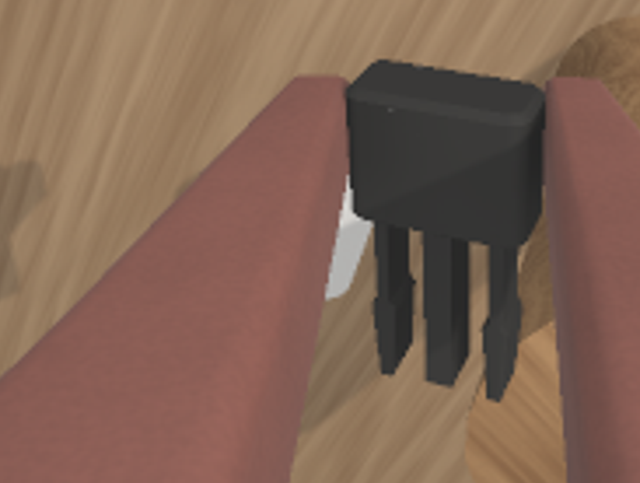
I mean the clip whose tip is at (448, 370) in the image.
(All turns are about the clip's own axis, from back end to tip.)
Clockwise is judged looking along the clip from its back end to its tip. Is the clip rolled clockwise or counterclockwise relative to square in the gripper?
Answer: Clockwise

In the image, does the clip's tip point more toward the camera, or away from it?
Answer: Away

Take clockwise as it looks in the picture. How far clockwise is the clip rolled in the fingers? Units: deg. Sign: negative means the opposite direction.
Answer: 19
